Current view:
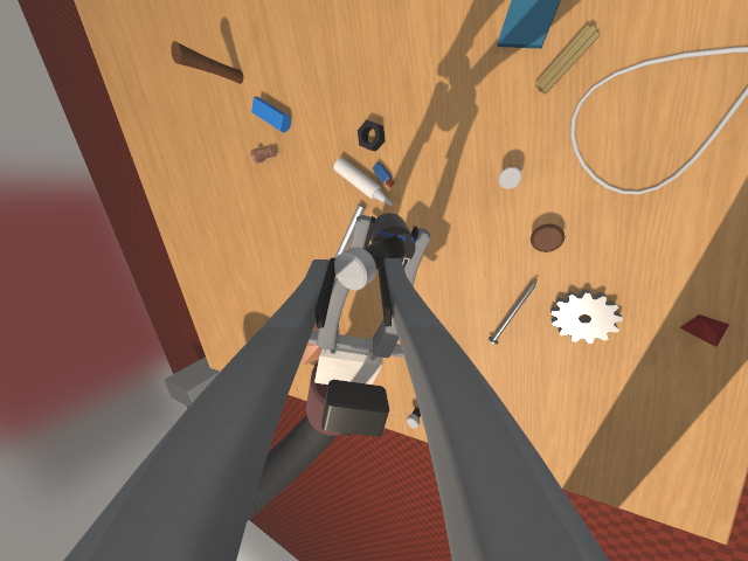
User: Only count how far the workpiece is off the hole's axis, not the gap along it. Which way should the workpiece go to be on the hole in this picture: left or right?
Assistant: right
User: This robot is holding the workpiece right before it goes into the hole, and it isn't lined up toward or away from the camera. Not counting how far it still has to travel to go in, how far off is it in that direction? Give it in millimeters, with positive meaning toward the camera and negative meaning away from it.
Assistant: +2.0 mm
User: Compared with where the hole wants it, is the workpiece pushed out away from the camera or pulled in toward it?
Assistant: Pulled in
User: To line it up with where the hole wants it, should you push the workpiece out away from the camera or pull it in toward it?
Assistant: Push out
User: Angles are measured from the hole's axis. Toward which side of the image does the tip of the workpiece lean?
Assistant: Right
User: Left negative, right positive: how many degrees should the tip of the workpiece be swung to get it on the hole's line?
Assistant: -33°
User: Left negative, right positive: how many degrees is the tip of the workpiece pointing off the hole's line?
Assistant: 33°
